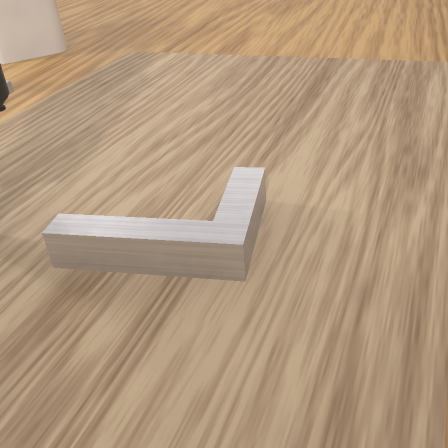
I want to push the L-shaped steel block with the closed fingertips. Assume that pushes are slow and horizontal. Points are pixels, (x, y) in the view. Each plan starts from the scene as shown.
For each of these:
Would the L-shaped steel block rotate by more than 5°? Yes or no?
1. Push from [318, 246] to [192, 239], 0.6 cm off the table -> No
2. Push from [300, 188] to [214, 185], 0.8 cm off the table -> Yes
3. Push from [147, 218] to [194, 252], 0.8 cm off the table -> Yes
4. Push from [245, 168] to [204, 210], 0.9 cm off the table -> No
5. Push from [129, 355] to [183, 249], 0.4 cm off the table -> No
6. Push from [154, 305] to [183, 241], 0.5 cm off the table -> No
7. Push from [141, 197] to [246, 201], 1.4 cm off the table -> Yes
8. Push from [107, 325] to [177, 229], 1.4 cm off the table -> No
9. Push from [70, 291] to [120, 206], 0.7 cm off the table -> Yes
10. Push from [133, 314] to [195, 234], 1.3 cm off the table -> Yes
